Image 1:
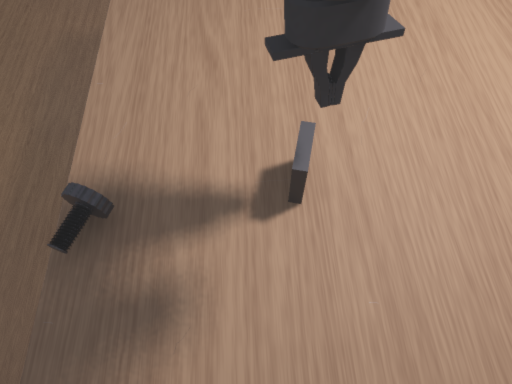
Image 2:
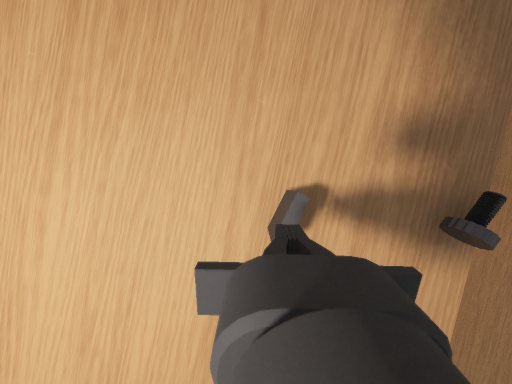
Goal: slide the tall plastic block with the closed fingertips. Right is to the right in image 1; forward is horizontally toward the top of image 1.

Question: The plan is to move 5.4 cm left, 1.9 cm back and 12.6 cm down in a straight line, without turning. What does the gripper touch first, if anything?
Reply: The tall plastic block
